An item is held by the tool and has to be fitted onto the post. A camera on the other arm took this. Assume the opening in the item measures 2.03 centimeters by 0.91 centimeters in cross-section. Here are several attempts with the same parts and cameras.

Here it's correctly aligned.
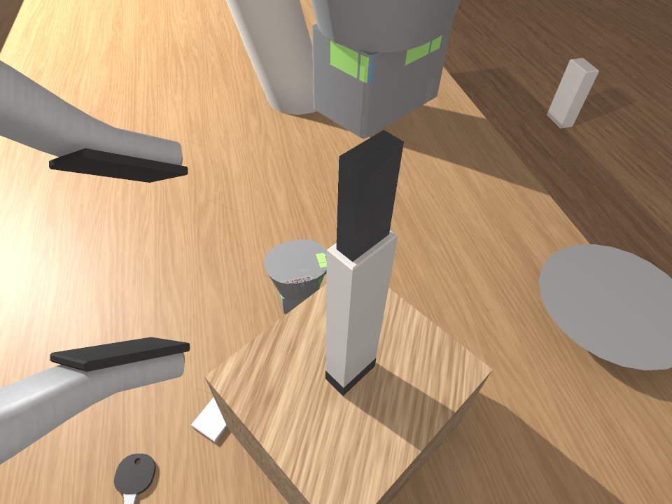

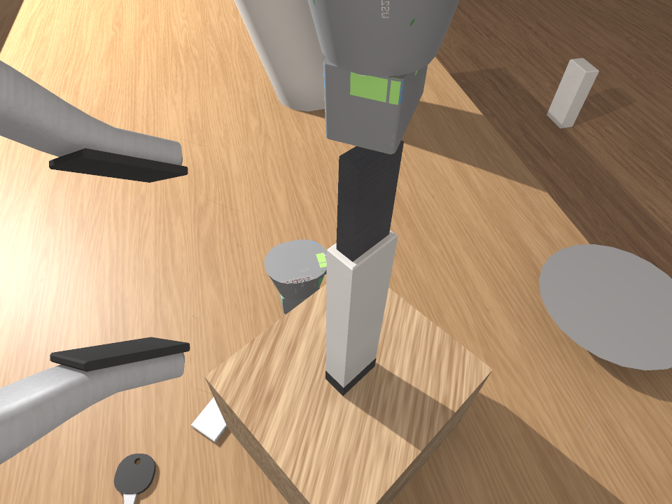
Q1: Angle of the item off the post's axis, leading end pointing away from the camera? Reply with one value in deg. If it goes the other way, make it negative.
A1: +4
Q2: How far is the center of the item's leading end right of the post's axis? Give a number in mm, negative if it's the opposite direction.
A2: +0.3
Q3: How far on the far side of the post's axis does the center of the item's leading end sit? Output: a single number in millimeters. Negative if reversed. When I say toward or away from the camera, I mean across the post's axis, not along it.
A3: 0.0
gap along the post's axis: 11.8 mm

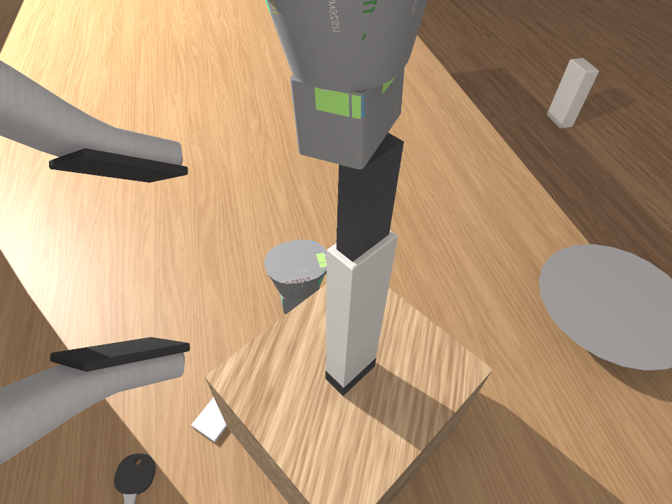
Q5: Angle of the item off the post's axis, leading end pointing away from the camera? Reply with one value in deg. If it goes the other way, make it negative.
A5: -1
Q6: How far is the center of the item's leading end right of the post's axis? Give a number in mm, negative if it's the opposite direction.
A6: -6.2
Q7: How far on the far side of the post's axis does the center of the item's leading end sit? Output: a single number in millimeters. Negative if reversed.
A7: -2.0
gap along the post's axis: 6.6 mm

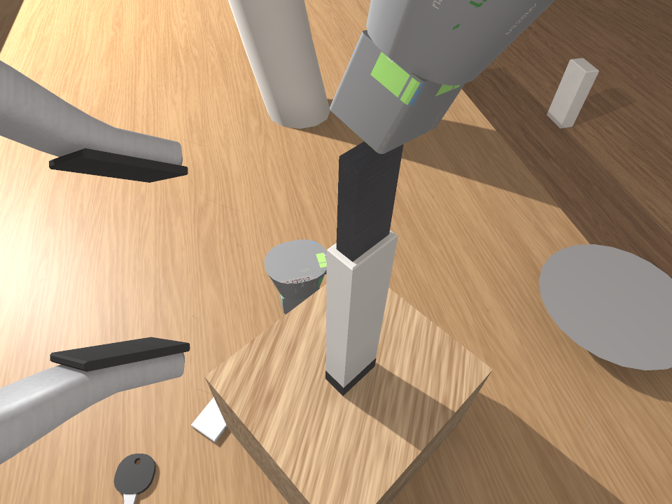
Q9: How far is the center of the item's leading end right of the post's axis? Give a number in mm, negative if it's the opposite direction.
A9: +2.9
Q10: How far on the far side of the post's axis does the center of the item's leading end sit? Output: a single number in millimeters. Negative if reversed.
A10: -1.2
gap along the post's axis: 11.3 mm

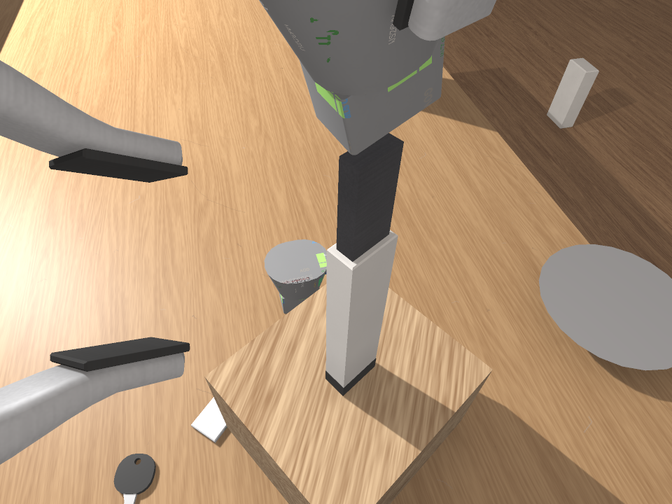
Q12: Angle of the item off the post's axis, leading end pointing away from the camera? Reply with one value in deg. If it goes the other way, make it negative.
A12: +18
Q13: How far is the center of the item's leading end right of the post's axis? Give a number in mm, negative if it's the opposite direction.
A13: +0.4
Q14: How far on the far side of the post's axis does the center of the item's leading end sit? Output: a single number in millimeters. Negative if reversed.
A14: +2.1
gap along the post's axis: 12.9 mm

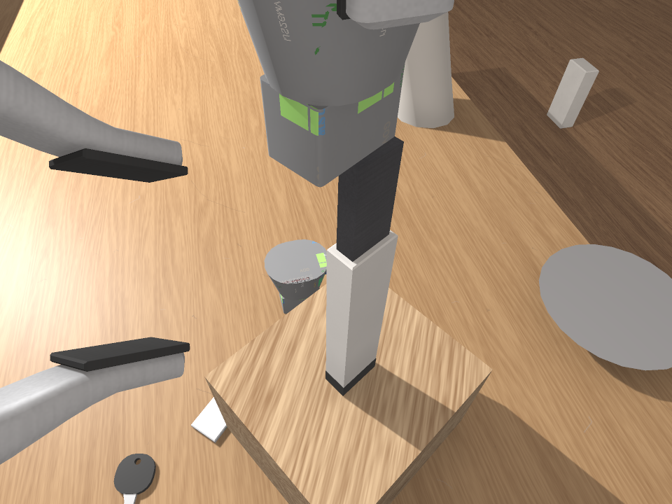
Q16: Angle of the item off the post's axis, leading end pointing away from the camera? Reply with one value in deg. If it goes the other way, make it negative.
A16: 0
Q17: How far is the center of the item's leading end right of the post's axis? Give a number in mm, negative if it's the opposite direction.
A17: -10.8
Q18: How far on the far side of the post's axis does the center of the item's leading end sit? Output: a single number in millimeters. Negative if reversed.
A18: -11.6
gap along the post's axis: 9.1 mm

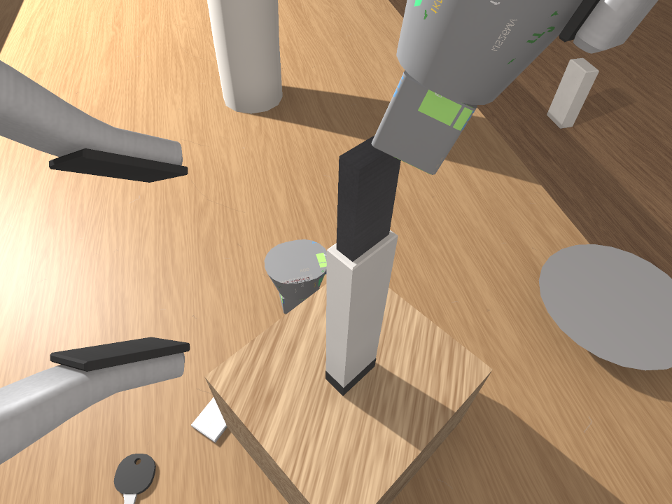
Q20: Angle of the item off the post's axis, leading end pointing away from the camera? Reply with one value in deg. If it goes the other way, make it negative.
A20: -3
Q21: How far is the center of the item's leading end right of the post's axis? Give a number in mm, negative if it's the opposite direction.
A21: +11.1
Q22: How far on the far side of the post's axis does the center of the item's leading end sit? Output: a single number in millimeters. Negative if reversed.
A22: +2.6
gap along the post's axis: 4.7 mm

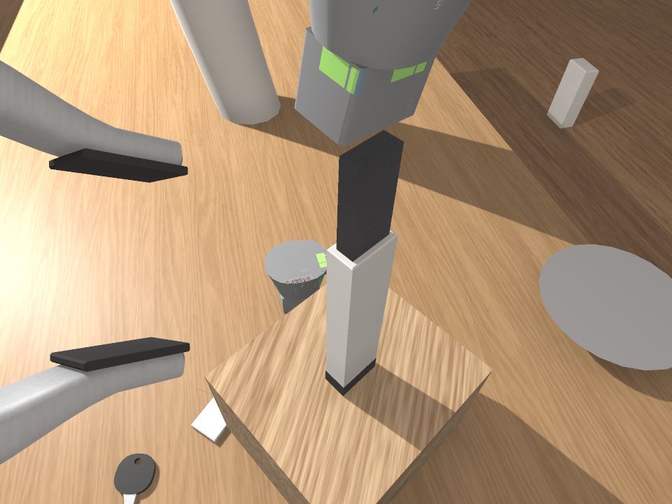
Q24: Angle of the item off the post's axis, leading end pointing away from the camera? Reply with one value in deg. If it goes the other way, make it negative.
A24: 0
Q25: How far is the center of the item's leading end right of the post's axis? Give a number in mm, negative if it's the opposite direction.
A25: -5.4
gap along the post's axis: 12.2 mm
